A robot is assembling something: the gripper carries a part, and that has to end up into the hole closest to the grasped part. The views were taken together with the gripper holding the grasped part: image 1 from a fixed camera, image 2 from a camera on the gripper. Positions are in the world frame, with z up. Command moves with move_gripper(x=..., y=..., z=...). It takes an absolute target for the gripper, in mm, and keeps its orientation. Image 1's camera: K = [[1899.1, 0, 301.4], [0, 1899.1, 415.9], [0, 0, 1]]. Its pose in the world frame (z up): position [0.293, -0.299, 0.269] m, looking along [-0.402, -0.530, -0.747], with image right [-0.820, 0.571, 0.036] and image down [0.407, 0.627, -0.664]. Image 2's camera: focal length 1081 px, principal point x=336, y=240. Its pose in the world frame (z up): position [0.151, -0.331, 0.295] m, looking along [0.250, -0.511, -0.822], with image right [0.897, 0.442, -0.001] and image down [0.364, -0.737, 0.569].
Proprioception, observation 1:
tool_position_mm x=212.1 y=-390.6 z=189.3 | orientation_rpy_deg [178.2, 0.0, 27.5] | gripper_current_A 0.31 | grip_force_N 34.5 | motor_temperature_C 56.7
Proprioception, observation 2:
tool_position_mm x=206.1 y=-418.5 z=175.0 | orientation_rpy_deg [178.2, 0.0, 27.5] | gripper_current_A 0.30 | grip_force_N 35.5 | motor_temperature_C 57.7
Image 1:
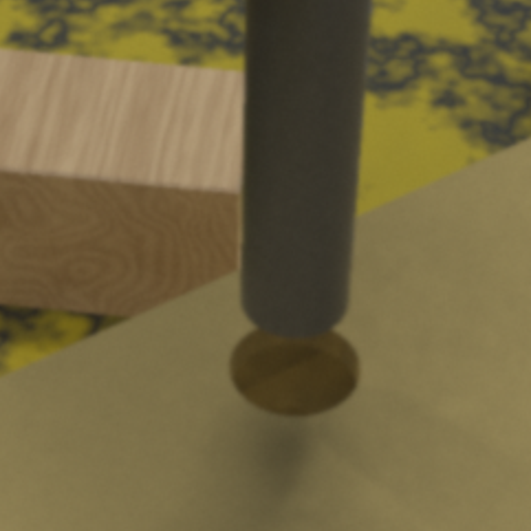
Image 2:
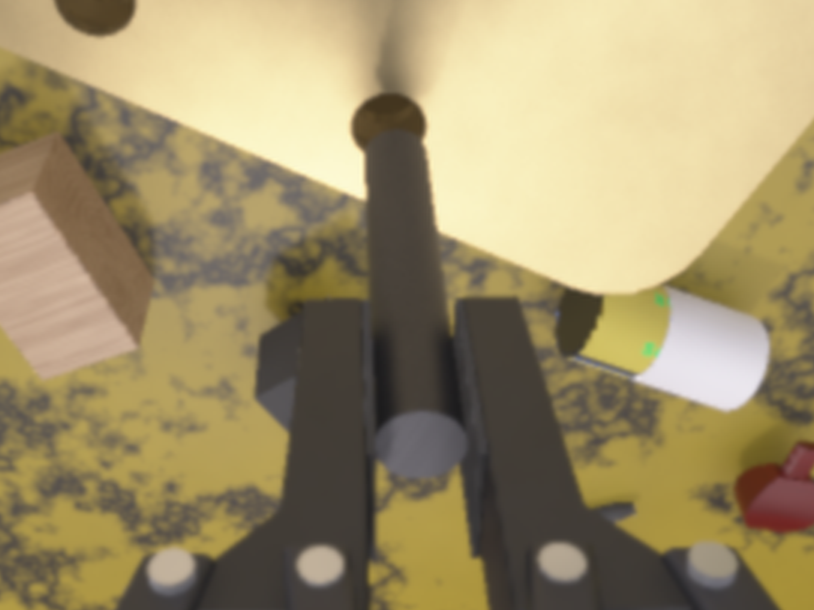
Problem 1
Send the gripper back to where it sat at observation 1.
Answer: move_gripper(x=212.1, y=-390.6, z=189.3)

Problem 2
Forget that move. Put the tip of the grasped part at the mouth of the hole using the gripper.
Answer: move_gripper(x=205.3, y=-418.9, z=163.3)

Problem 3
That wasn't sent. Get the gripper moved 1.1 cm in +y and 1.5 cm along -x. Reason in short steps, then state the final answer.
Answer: Now at x=206.1 y=-418.5 z=175.0
Move by x=-15.0 y=11.0 z=0.0
x: 206.1 - 15.0 = 191.1
y: -418.5 + 11.0 = -407.5
z: 175.0 + 0.0 = 175.0
=> move_gripper(x=191.1, y=-407.5, z=175.0)
